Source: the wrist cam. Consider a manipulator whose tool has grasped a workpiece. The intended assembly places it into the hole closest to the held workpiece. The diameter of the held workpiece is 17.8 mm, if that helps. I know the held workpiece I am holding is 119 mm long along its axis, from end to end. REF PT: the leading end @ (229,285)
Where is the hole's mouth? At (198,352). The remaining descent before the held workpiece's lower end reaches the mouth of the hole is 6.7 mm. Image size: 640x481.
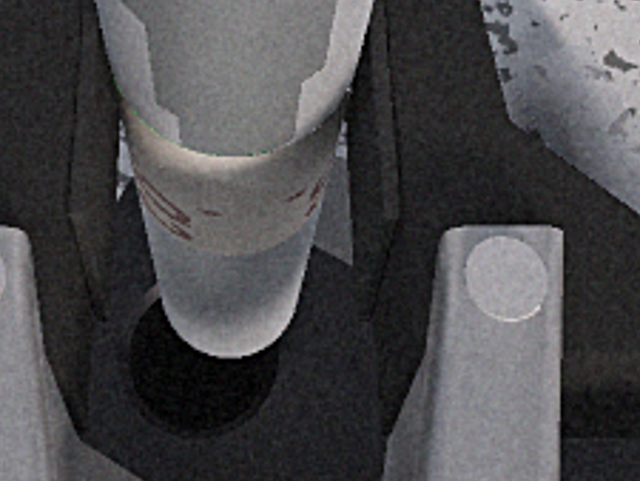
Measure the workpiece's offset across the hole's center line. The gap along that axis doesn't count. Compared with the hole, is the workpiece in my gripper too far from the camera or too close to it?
It's too far from the camera.
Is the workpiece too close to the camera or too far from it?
Too far
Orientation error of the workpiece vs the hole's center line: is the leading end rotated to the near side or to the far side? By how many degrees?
far side, 7 deg
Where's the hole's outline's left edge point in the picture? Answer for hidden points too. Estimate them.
(128,354)
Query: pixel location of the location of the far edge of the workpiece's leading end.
(227,222)
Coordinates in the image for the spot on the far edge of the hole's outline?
(197,281)
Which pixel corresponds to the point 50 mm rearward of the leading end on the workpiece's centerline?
(231,181)
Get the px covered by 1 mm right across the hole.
7.7
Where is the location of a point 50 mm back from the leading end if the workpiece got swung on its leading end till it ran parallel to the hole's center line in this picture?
(230,118)
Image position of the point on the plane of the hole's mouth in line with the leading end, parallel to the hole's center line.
(229,302)
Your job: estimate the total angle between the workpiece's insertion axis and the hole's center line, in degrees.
7 deg
